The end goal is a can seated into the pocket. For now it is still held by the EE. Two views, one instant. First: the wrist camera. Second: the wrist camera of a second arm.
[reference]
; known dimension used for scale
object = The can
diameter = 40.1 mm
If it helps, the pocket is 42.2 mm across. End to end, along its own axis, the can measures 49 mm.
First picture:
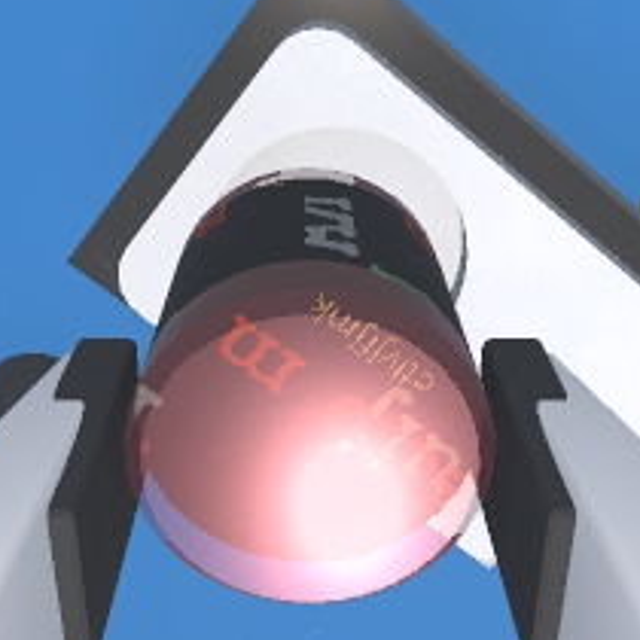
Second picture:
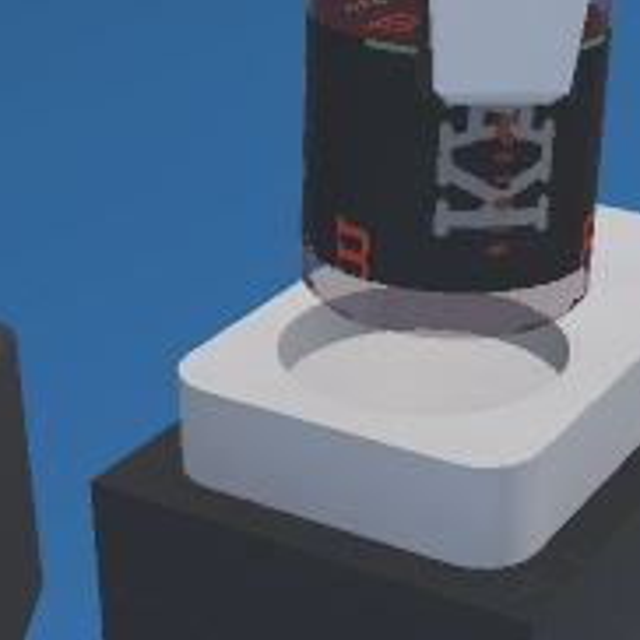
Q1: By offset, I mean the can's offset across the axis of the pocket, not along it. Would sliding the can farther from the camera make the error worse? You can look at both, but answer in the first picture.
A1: Yes
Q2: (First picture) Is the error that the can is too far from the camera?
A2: Yes
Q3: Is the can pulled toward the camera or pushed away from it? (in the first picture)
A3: pushed
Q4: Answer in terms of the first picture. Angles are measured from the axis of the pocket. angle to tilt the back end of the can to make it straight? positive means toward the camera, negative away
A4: +2°
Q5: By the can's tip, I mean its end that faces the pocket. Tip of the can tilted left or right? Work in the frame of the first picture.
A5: Left
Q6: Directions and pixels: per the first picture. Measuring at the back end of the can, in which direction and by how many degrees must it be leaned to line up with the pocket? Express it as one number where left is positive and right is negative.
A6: +3°
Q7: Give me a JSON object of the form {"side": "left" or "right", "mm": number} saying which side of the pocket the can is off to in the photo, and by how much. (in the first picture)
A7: {"side": "left", "mm": 3.8}
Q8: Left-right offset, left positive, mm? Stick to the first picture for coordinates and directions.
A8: 3.8 mm
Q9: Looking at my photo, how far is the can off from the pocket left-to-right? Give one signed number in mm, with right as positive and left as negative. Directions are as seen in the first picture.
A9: -3.8 mm
